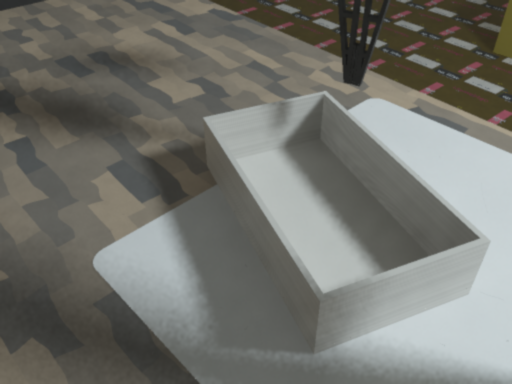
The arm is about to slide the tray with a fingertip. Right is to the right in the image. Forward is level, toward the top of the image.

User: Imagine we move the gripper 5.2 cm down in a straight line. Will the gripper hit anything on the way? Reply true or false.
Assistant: true
